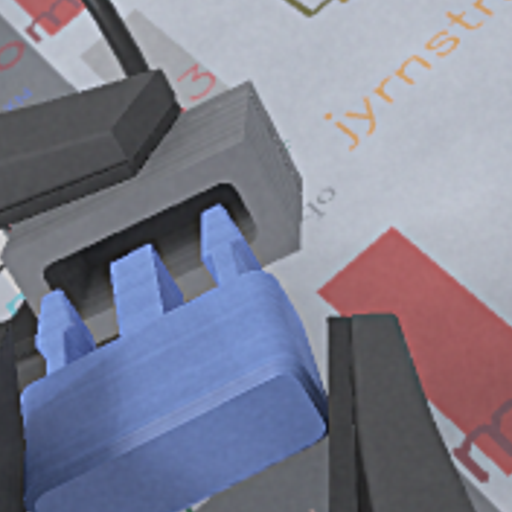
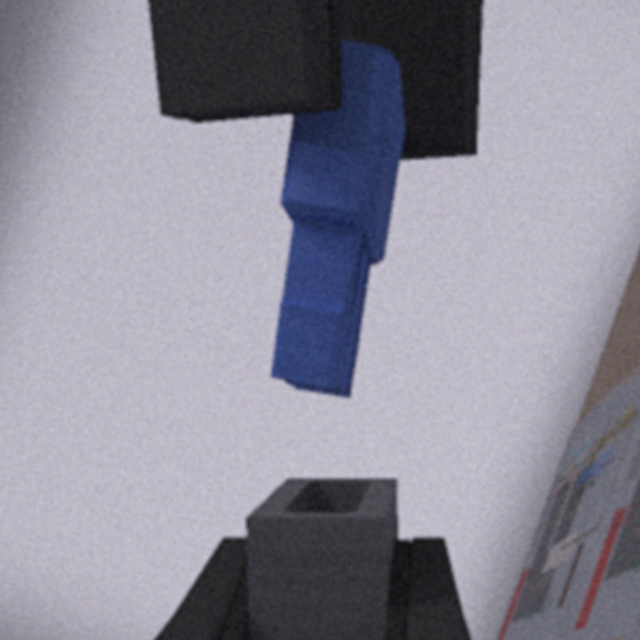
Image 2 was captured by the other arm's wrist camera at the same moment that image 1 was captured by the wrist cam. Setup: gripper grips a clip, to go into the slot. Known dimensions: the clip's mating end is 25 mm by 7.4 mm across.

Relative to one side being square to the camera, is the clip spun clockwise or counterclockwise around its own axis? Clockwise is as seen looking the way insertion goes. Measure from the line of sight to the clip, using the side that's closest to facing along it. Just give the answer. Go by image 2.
clockwise
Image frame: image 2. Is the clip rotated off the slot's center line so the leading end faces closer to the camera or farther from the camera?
closer
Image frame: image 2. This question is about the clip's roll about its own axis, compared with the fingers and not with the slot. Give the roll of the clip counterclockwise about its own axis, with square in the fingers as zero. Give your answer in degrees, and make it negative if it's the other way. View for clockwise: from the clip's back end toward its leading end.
25
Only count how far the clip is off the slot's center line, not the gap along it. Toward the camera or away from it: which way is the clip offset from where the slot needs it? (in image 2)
Away
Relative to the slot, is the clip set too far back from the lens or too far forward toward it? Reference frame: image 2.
Too far back from the lens, 2 mm.
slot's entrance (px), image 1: [149, 253]
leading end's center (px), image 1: [146, 277]
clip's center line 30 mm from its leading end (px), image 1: [174, 432]
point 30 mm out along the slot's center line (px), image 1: [122, 371]
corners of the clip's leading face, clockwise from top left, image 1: [40, 298], [220, 203], [251, 255], [74, 347]
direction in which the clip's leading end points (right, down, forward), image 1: [-0.17, -0.55, 0.82]
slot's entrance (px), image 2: [330, 495]
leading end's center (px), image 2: [313, 388]
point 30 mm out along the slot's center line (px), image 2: [324, 236]
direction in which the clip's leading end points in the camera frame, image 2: [-0.16, 0.98, 0.10]
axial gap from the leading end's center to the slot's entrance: 13 mm
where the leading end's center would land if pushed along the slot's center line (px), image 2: [316, 493]
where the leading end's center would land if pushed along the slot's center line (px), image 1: [156, 233]
